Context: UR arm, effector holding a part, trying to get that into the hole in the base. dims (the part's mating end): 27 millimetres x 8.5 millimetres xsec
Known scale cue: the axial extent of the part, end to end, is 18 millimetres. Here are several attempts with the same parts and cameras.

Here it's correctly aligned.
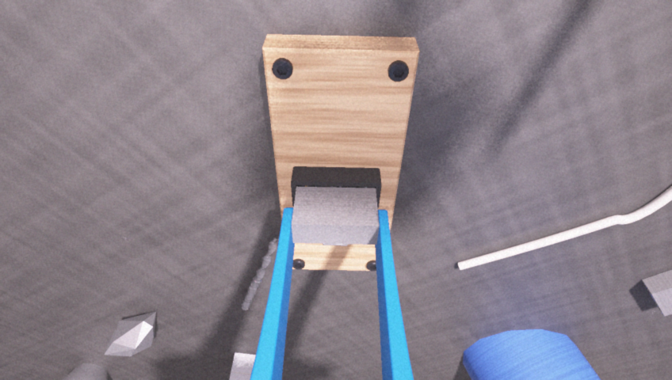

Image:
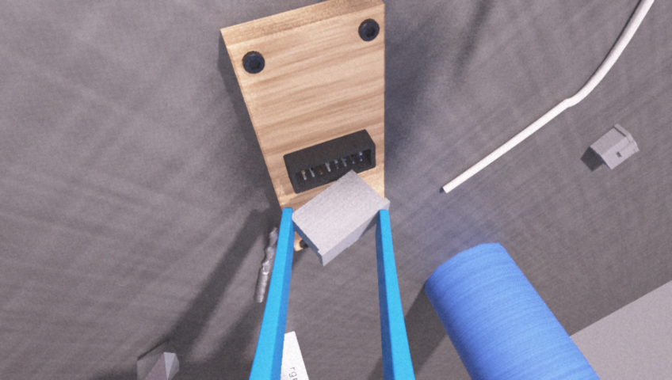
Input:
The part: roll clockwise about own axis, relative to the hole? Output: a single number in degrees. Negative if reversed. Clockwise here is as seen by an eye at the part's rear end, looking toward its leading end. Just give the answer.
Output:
-0.3
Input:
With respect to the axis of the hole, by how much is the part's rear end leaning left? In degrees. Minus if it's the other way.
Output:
-18.2
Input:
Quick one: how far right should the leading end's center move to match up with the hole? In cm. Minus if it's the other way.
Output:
0.81
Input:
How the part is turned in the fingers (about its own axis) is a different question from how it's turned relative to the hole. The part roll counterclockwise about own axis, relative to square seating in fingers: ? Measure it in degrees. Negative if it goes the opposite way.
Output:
2.3
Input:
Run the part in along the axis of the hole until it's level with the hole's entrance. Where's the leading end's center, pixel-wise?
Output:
[315, 182]

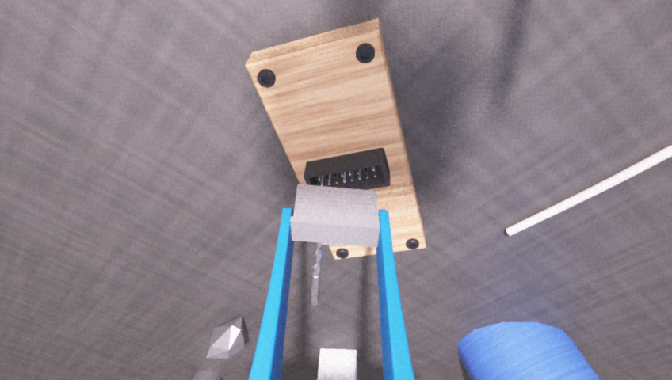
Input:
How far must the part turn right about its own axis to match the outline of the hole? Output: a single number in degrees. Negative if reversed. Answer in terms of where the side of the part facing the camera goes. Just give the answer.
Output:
-22.3
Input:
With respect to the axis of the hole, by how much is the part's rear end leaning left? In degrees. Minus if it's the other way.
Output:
-3.1
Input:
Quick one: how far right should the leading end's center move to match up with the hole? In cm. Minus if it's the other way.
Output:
0.35
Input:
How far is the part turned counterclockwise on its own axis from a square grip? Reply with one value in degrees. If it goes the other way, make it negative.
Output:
-5.1
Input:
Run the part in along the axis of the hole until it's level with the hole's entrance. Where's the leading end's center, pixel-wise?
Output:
[338, 174]

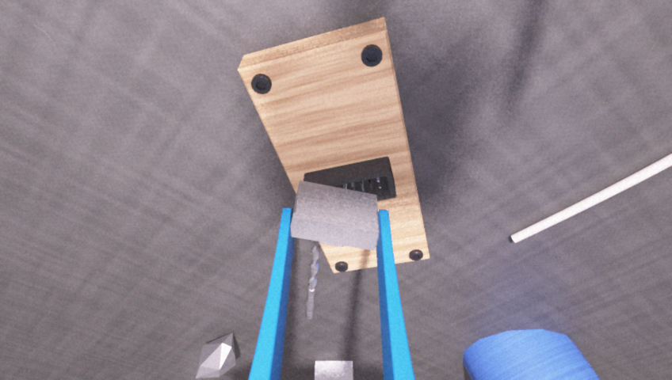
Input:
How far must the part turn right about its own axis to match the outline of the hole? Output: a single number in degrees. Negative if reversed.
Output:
-29.1
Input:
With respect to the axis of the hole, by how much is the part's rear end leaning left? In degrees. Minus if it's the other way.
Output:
0.0
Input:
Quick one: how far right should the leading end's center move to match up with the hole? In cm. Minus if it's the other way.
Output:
0.48
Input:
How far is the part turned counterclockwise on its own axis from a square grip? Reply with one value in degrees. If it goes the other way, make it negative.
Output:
-12.8
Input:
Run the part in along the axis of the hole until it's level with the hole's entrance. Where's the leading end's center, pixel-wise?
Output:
[335, 195]
